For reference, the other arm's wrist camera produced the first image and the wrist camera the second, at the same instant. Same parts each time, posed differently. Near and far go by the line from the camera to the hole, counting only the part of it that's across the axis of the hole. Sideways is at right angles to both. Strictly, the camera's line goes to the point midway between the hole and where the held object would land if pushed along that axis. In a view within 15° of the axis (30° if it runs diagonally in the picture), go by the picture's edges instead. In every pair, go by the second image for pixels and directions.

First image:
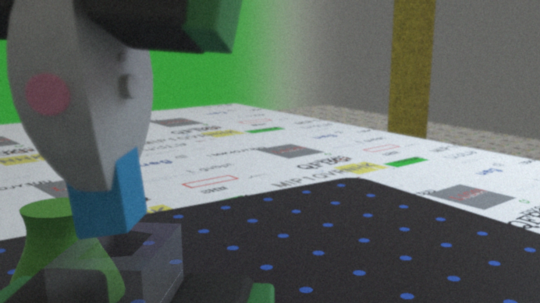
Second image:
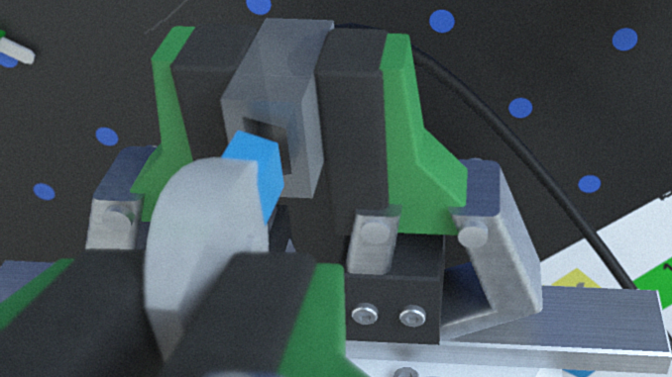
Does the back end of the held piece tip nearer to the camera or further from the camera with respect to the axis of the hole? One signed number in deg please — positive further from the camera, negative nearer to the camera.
4
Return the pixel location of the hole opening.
(268,150)
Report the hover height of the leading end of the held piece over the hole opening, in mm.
2.5

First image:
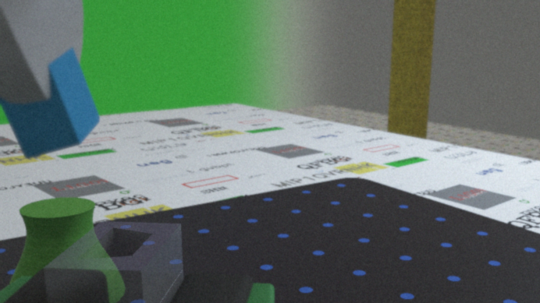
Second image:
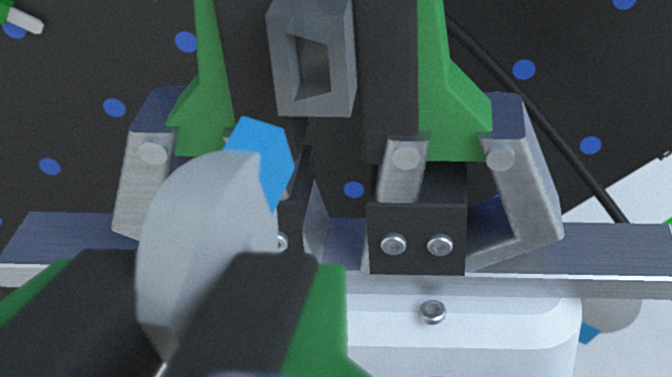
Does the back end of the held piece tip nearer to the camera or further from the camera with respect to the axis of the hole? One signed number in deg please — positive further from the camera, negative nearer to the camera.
15
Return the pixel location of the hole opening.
(309,68)
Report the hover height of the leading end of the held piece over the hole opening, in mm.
13.5

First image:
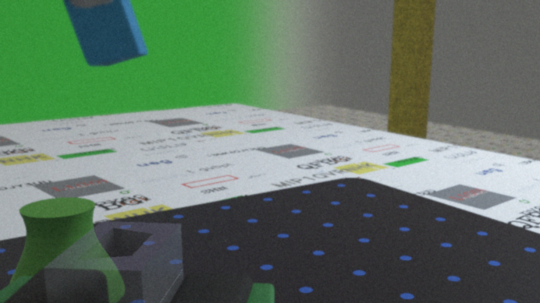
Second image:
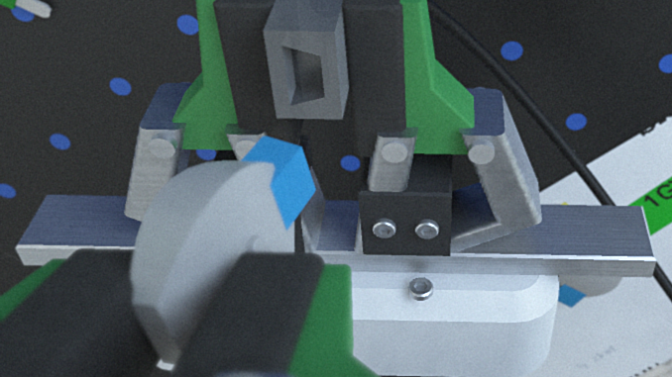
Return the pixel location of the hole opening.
(304,76)
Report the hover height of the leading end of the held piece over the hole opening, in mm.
21.4
